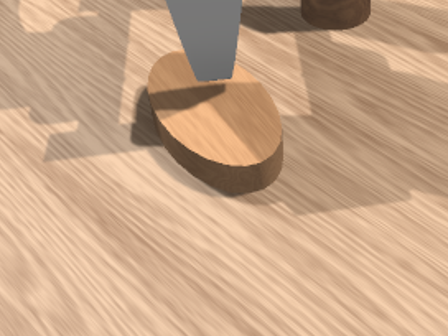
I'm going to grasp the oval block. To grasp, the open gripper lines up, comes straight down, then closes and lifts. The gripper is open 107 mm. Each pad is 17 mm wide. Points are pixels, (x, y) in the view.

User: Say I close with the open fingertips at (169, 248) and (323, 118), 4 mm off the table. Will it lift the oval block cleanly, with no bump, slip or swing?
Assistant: No
